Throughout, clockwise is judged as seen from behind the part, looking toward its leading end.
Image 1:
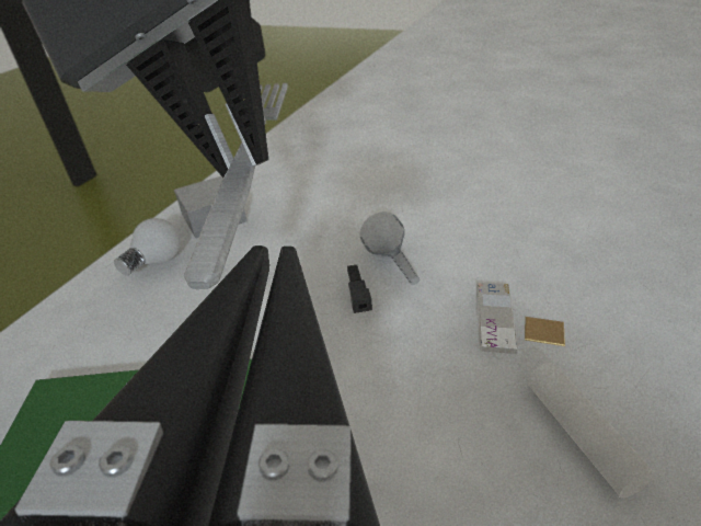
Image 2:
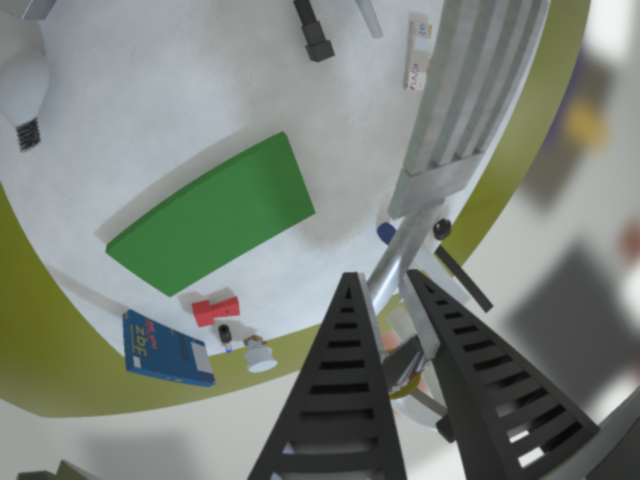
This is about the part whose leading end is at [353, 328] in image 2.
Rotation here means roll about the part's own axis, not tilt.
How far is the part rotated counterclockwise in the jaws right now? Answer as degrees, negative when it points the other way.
24.5
